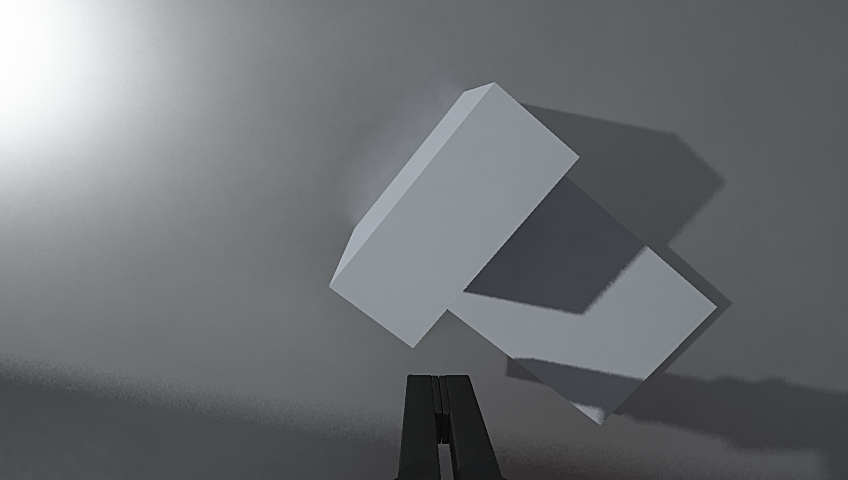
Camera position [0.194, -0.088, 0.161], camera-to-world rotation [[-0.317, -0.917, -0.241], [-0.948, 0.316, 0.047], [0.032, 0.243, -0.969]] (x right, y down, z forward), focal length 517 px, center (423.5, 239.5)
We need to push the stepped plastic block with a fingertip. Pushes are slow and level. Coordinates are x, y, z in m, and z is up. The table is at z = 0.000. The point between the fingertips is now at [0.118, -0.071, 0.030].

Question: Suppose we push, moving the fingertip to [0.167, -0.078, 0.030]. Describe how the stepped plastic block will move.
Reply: It slides, and turns clockwise by about 30° (seen from above).

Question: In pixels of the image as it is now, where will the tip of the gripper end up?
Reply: [405, 221]

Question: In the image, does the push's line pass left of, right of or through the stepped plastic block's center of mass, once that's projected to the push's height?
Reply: Left of it
